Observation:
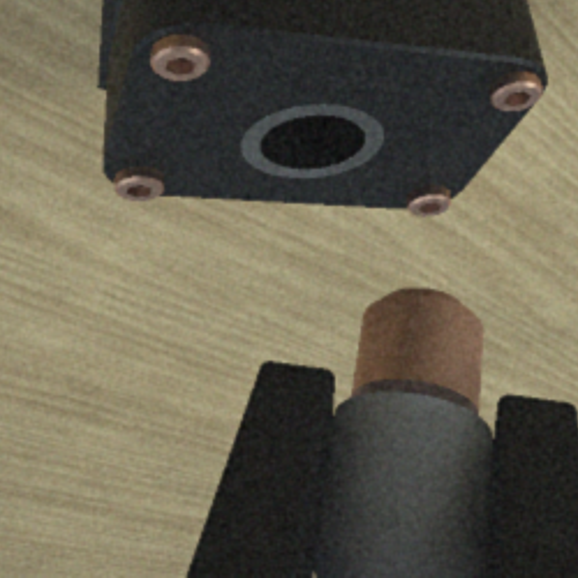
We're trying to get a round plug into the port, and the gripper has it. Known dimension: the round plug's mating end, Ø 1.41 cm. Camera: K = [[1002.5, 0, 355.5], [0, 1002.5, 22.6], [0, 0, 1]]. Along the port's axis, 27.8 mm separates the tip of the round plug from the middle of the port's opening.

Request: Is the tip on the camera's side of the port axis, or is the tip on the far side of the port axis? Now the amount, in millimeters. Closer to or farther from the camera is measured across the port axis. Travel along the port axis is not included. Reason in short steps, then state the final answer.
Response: Tip at (424, 308), port at (312, 143)
Gap along the axis ≈ 27.8 mm
Pushed straight in, it lands at (394, 108)
Its miss has a component of 24.5 px towards the camera
Scale that way ≈ 3.78 px/mm
Offset = 24.5 / 3.78 = 6.5 mm
Final answer: camera's side, 6.5 mm

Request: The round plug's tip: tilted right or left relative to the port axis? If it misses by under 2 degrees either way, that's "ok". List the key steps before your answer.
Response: Tip at (424, 308)
20 mm back along its center line: (406, 484)
If it were straight, that would be at (452, 491)
The difference has a component of 45.4 px left
At about 9.55 px/mm, that's 45.4 / 9.55 = 4.8 mm
Its tail end leans asin(4.8 / 20) = 14° that way, so its tip points right
Final answer: right

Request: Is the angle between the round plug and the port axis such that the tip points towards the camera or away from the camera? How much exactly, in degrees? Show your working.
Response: If it were straight, the round plug would be seen about 70° from end-on
It's seen about 62° from end-on
Its tail end leans 70 - 62 = 8° towards the camera, so its tip points away from the camera
Final answer: away, 8 degrees
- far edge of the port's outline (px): (317, 168)
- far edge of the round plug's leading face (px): (424, 328)
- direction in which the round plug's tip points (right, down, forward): [0.14, -0.72, 0.68]
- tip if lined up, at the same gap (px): (331, 339)
